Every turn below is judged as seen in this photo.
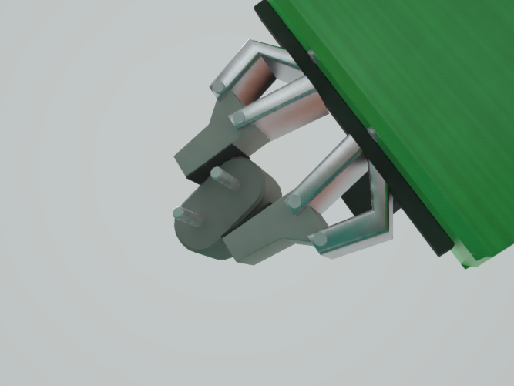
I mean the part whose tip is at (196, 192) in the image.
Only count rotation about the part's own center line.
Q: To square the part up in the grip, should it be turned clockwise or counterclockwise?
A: clockwise
